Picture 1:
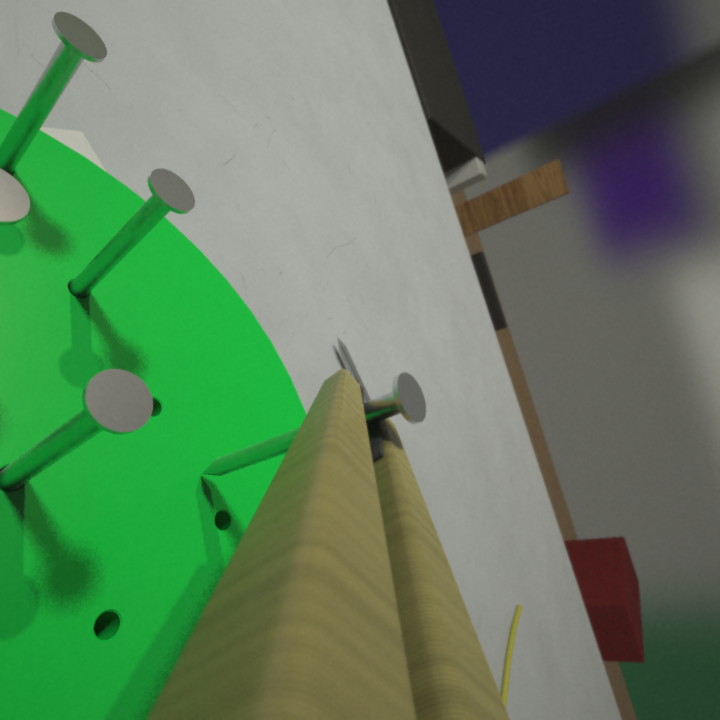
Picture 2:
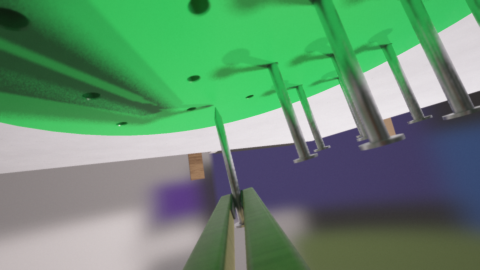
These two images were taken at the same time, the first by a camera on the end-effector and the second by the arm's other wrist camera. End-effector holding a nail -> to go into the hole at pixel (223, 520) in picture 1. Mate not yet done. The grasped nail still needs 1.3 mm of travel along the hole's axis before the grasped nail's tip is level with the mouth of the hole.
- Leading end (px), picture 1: [203, 473]
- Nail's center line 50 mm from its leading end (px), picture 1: [365, 413]
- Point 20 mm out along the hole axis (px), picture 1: [278, 500]
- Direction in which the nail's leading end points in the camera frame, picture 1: [-0.78, 0.35, 0.52]
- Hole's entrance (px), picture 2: [191, 109]
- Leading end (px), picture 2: [215, 107]
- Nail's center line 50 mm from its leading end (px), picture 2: [238, 202]
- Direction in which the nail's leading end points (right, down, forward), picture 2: [-0.25, -0.95, 0.17]
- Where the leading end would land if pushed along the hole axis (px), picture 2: [214, 105]
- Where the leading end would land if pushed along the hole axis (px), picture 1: [200, 474]
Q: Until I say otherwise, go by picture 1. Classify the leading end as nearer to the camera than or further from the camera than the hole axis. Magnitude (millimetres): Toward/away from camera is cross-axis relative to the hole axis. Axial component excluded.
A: Nearer, 1.9 mm
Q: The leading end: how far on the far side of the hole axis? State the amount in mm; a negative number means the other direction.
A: -1.9
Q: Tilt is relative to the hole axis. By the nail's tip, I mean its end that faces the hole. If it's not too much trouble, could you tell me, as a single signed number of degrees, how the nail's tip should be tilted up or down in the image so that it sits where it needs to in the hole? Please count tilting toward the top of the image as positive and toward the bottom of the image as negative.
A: -3°
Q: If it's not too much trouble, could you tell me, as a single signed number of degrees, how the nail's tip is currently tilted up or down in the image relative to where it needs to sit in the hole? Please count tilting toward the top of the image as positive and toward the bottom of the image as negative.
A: +3°
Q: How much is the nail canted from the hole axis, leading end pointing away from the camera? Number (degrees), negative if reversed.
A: 0
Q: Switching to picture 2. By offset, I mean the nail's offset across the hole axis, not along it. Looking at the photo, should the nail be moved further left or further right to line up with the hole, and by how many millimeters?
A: Further left, 12.1 mm
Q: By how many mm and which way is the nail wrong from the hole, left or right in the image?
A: 12.1 mm right
